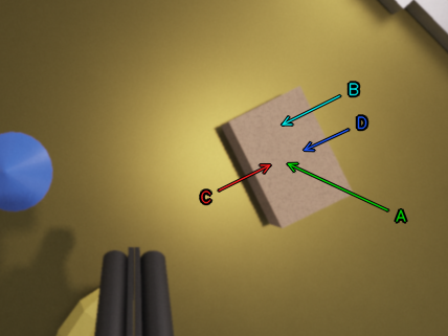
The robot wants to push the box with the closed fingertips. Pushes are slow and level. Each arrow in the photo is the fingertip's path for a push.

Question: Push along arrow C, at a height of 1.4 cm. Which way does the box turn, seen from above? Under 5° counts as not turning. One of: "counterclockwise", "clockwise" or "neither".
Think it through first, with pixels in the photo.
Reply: The push goes from (218, 190) to (269, 165).
In the photo, it goes mostly right.
The center of mass is at (284, 158).
The push's line passes through the center of mass.
Pushing right, through the center of mass, slides it with almost no turn.
Answer: neither
